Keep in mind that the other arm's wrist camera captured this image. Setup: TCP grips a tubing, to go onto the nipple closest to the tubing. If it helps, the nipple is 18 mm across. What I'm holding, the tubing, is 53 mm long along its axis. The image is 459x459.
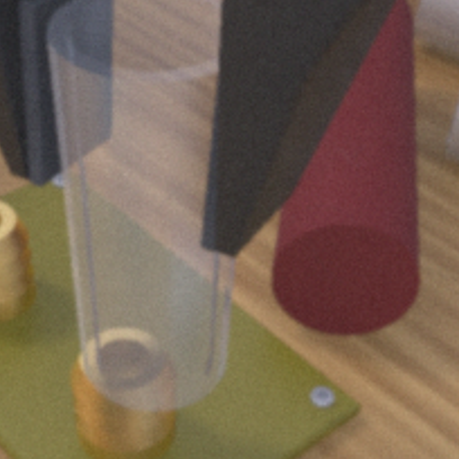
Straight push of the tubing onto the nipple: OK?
Not yet. Shift the tubing 5.2 mm left and 3.8 mm away from the camera. Then push it straight on.
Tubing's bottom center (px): [155, 356]
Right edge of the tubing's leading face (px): [226, 354]
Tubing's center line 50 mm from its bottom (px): [151, 57]
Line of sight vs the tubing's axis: 43 degrees
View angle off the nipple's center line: 43 degrees
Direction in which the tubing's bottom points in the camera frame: [-0.03, 0.65, 0.76]

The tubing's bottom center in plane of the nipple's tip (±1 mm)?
No
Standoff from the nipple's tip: 4.2 mm
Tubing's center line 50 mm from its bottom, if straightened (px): [152, 58]
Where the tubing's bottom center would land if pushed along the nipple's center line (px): [155, 374]
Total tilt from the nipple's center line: 0 degrees
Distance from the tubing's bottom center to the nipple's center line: 6.4 mm
